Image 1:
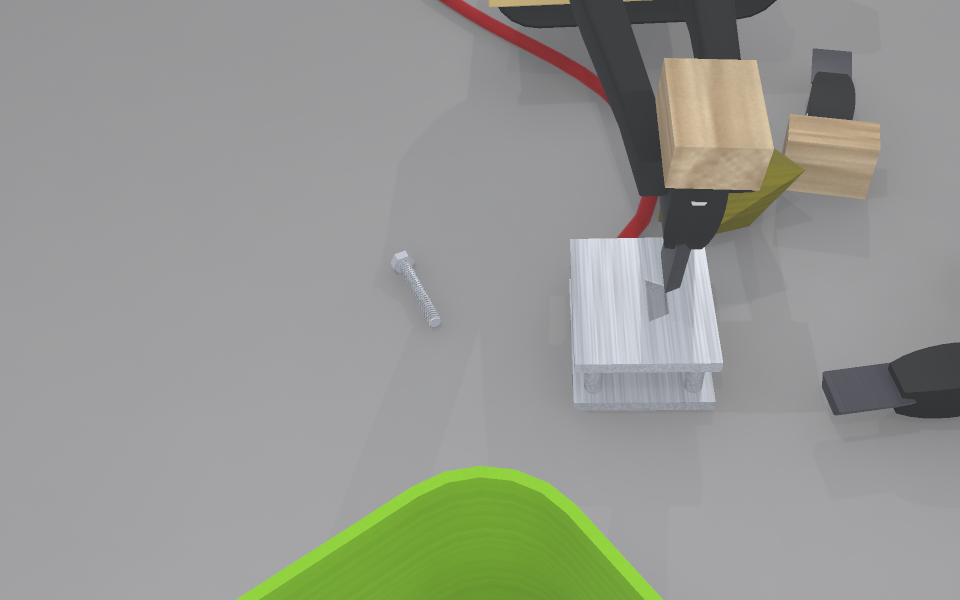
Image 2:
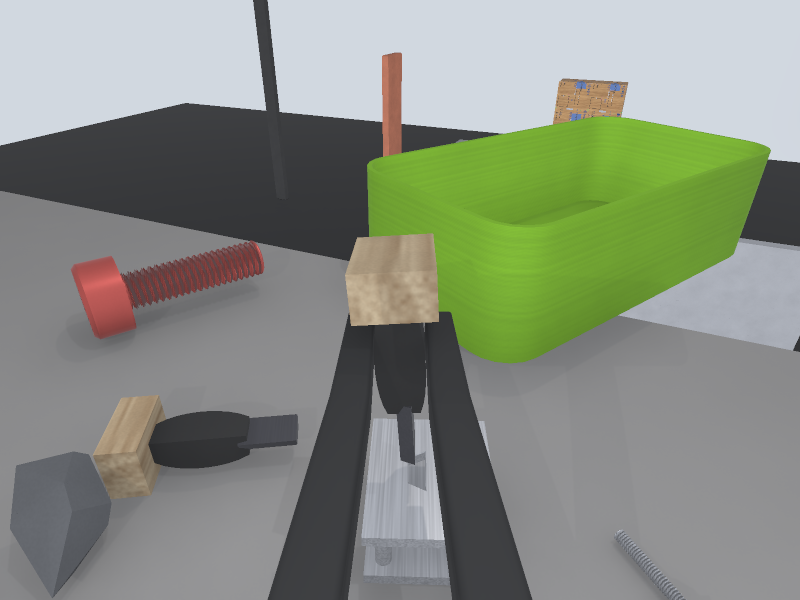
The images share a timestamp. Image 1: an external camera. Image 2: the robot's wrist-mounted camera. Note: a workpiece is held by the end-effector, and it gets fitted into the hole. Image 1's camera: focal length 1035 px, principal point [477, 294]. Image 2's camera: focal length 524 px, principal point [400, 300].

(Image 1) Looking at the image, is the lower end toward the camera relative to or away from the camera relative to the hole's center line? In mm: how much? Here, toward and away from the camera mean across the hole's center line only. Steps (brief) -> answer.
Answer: Image 1: lower end at [670, 274], hole at [657, 299]
Image 2: lower end at [408, 450], hole at [416, 469]
Let g be the gap along the axis, d the offset away from image 1's camera, and s the offset to the right in image 1
s ≈ 2.7 mm
In image 1 it looks 7.0 mm out along the axis: 0.67 g + 0.75 d - 0.01 s = 7.0
In image 2 it looks 5.5 mm out along the axis: 0.66 g - 0.74 d + 0.11 s = 5.5
Solving: g = 9.2 mm, d = 1.2 mm
Answer: 1.2 mm away
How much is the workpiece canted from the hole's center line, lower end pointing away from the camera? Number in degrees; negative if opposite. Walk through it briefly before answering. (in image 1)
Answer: Lower end at [670, 274]
50 mm back along its center line: [706, 142]
If it were straight, that would be at [687, 127]
The difference has a component of 12.2 px toward the camera
At about 2.79 px/mm, that's 12.2 / 2.79 = 4.4 mm
Its tail end leans asin(4.4 / 50) = 5° that way, so its lower end points away from the camera
Answer: 5
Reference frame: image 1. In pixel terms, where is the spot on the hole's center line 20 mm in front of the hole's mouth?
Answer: [662, 248]
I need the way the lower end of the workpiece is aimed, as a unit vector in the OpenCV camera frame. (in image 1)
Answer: [-0.01, 0.59, 0.81]
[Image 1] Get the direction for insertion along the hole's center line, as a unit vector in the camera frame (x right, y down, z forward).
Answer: [0.06, 0.67, 0.74]
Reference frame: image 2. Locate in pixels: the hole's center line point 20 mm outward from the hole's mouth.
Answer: [418, 421]
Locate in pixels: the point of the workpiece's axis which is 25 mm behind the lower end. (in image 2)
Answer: [402, 379]
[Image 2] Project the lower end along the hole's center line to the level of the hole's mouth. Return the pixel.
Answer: [407, 471]
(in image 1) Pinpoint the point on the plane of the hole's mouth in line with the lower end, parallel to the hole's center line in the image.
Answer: [667, 297]
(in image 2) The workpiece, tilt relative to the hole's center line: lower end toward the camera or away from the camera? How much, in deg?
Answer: 6° toward
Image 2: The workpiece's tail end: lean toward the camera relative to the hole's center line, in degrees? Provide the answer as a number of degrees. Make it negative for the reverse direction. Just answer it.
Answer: -6
